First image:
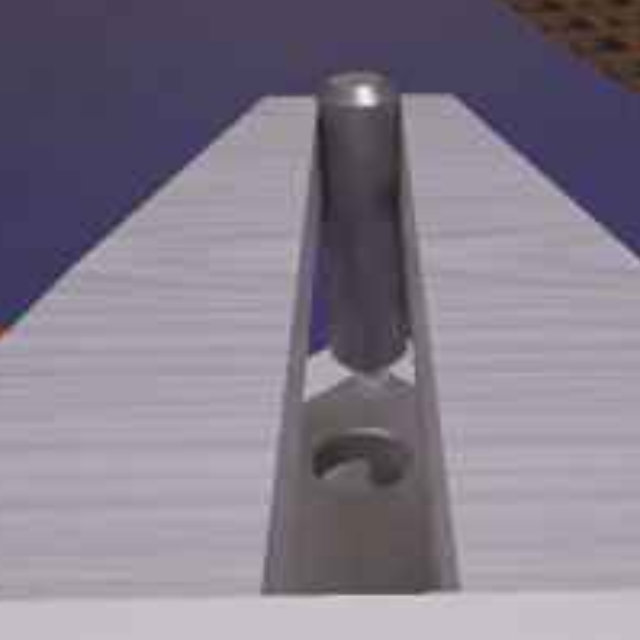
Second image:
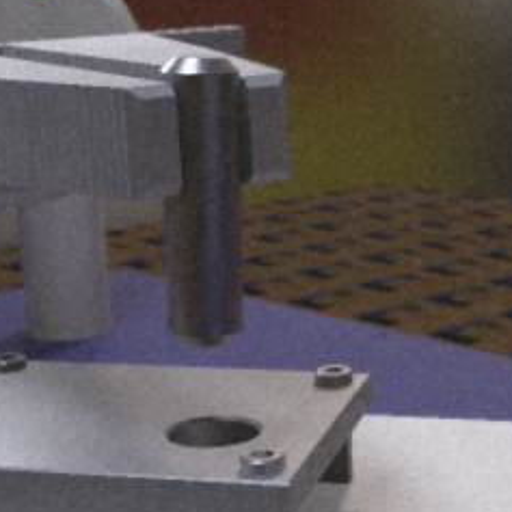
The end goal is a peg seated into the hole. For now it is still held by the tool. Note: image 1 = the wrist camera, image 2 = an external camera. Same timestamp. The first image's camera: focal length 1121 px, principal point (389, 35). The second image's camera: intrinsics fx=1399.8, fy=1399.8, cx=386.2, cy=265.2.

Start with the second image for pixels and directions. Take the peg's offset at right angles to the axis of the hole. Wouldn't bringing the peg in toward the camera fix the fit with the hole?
No
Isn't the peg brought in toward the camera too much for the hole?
Yes
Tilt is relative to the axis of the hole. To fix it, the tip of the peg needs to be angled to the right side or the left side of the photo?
It needs to be angled to the right side.
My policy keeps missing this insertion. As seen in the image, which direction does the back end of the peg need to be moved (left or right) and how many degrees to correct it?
Left, 2 degrees
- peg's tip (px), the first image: (369, 360)
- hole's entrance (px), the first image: (362, 458)
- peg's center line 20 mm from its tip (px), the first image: (363, 232)
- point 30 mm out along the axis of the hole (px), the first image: (357, 272)
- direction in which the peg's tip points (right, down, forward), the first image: [0.04, 0.97, 0.23]
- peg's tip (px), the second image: (205, 340)
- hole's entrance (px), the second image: (214, 431)
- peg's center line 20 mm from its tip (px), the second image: (203, 209)
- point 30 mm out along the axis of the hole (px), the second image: (204, 240)
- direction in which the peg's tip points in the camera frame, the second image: [-0.01, 0.98, 0.22]
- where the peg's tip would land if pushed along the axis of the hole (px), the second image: (210, 435)
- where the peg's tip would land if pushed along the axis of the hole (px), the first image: (371, 451)
